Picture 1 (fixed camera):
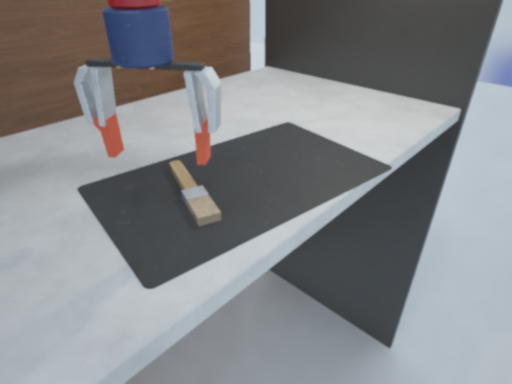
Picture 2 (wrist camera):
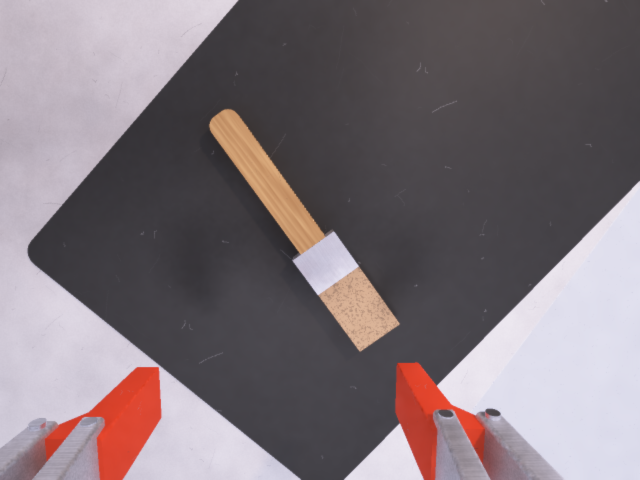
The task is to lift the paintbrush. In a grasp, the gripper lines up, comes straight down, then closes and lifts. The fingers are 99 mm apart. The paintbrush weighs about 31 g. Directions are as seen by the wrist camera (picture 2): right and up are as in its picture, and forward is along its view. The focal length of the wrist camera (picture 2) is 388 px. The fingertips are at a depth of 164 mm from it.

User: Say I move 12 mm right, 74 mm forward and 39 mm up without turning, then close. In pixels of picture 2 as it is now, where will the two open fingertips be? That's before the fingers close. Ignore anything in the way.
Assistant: (230, 280) and (391, 278)

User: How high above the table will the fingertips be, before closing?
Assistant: 8 mm

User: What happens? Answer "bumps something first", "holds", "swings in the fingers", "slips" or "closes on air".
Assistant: holds
